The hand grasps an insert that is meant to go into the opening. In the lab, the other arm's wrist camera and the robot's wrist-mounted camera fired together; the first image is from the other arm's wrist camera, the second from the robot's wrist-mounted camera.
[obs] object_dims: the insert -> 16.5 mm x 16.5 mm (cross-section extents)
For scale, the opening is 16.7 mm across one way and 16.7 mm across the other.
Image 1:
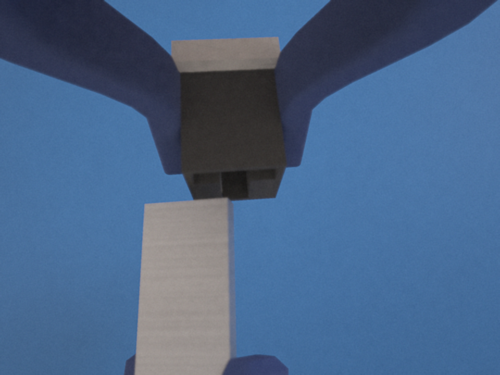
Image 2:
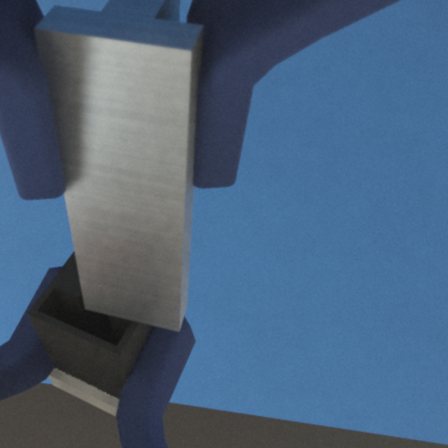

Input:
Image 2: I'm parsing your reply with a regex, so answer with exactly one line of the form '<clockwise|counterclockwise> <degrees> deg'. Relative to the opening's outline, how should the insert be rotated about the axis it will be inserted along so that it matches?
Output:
clockwise 12 deg
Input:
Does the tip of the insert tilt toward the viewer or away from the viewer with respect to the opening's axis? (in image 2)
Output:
toward
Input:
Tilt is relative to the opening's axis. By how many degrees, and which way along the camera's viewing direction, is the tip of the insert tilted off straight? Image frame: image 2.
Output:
2° toward the camera
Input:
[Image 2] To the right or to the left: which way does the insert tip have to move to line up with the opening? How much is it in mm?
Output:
8.2 mm left
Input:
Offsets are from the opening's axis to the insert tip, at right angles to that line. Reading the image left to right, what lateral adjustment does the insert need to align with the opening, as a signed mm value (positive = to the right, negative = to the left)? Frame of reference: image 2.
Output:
-8.2 mm
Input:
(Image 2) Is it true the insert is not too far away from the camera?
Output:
Yes
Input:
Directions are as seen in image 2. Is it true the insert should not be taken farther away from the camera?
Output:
No
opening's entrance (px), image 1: (235, 186)
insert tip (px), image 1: (199, 209)
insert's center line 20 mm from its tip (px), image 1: (198, 308)
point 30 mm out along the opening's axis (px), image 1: (246, 343)
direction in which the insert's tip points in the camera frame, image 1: [-0.03, -0.96, 0.27]
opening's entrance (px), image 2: (100, 291)
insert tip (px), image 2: (145, 282)
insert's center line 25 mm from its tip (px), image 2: (141, 176)
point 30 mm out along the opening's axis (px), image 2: (65, 174)
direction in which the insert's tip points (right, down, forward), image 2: [0.00, 0.67, 0.74]
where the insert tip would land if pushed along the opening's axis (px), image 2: (147, 292)
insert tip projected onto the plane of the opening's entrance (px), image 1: (198, 194)
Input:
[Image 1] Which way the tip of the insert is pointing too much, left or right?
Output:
It points too much to the right.
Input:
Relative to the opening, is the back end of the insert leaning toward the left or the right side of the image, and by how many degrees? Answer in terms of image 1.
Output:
Toward the left side, 2 degrees
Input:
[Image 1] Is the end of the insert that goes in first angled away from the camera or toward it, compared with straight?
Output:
toward
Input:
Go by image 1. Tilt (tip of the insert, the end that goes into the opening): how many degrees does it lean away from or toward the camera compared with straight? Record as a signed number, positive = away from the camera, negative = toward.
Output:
-5°
